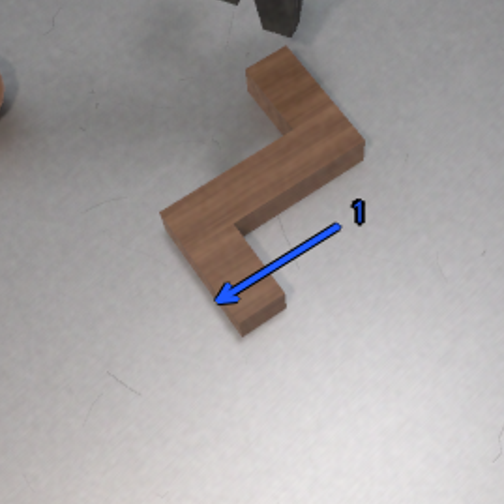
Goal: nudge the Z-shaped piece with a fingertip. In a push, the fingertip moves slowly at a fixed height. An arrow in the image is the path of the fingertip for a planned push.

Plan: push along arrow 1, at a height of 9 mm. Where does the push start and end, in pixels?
From [337, 226] to [219, 300]

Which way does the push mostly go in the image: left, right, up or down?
left

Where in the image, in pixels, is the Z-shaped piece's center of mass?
[265, 185]

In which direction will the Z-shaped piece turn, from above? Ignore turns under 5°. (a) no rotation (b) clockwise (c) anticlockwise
b
